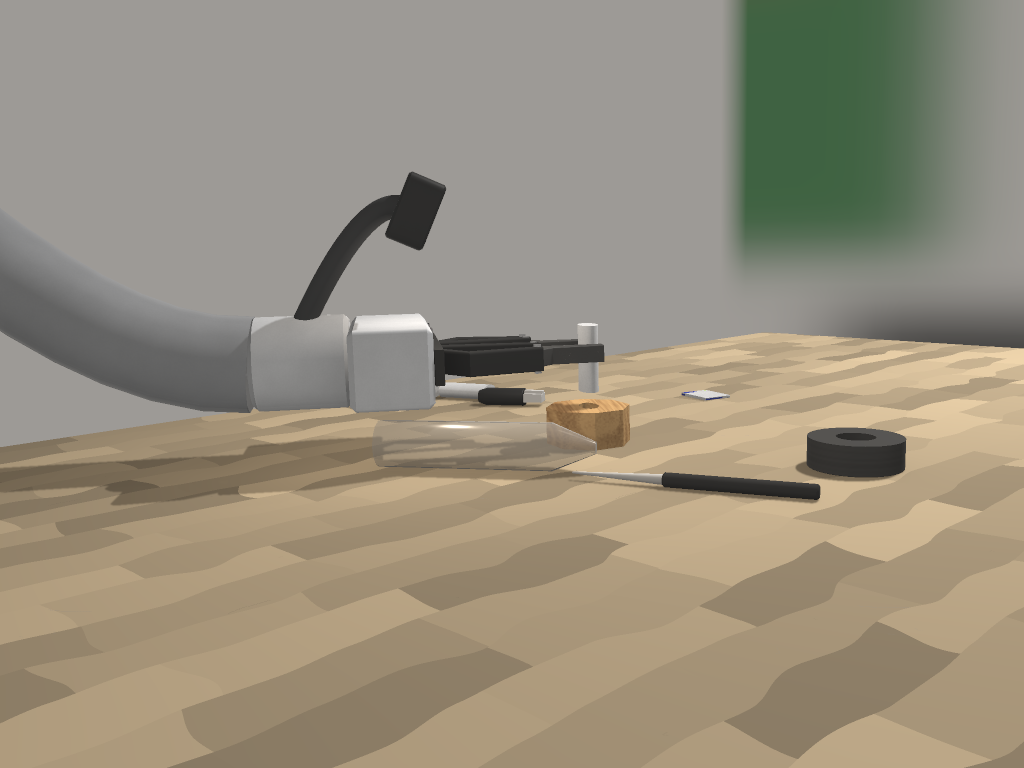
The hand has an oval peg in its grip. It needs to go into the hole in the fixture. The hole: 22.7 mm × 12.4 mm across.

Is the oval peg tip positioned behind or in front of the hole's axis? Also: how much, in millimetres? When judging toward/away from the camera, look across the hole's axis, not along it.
Hard to tell from this view: somewhere between 5.0 mm in front and 10.0 mm behind. I'd look again from closer, or from another side.
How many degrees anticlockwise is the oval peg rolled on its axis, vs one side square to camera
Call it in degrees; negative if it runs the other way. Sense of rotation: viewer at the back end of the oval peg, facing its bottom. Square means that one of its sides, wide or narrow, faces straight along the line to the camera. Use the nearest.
12
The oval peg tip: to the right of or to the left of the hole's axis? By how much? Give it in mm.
right, 0.1 mm
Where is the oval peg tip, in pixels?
[588, 390]
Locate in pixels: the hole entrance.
[588, 405]
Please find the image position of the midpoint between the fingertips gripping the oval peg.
[596, 349]
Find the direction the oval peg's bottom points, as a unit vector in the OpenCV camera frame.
[0.03, 0.99, 0.15]
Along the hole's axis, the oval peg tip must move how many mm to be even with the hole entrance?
10.0 mm
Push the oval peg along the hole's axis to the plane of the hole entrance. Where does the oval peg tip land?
[588, 405]
